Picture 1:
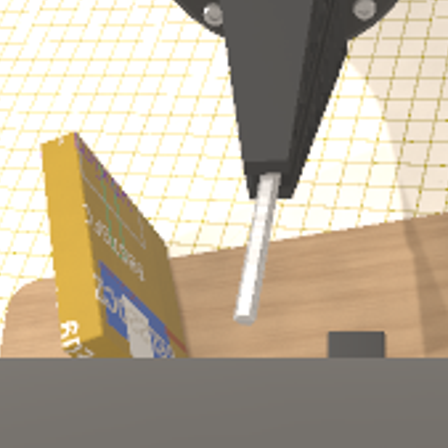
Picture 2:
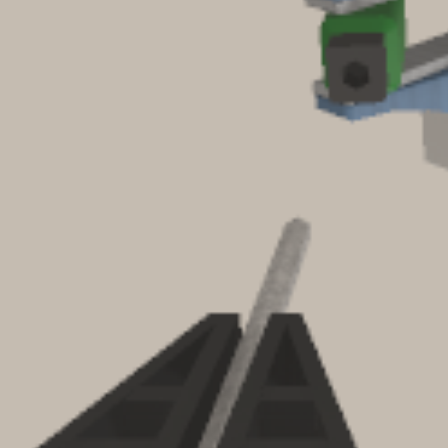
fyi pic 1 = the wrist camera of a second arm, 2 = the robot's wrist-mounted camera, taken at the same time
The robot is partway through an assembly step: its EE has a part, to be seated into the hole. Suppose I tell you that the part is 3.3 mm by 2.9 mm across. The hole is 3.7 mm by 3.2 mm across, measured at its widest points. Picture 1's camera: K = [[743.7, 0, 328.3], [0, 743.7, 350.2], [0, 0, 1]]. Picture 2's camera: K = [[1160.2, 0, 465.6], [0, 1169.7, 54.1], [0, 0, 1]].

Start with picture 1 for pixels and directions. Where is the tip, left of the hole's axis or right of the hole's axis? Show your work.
Tip at (244, 320), hole at (355, 345)
Gap along the axis ≈ 8.7 mm
Pushed straight in, it lands at (240, 373)
Its miss has a component of 114.1 px left
Scale that way ≈ 7.51 px/mm
Offset = 114.1 / 7.51 = 15.2 mm
So: left
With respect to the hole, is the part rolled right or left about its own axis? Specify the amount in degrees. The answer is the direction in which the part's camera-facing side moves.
Hard to tell from this view: probably between 28° left and 3° right. I'd look again from closer, or from another side.
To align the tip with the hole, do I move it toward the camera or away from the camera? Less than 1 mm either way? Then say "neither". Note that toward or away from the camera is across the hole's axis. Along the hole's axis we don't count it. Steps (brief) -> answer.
Picture 1: tip at (244, 320), hole at (355, 345)
Picture 2: tip at (298, 229), hole at (355, 75)
Let g be the gap along the axis, d the offset away from picture 1's camera, and s the offset to the right in picture 1
s ≈ -15.2 mm
In picture 1 it looks 4.0 mm out along the axis: 0.85 g - 0.53 d - 0.05 s = 4.0
In picture 2 it looks -2.0 mm across the axis (right is positive): -0.94 d - 0.35 s = -2.0
Solving: g = 8.7 mm, d = 7.8 mm
So: toward
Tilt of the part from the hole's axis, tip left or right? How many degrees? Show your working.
Tip at (244, 320)
20 mm back along its center line: (263, 215)
If it were straight, that would be at (251, 215)
The difference has a component of 11.7 px right
At about 6.37 px/mm, that's 11.7 / 6.37 = 1.8 mm
Its back end leans asin(1.8 / 20) = 5° that way, so its tip points left
So: left, 5°
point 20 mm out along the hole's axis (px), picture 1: (352, 227)
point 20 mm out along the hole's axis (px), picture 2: (338, 143)
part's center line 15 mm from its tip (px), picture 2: (278, 286)
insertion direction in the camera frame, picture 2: [0.00, -0.33, 0.94]
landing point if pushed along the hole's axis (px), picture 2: (307, 196)
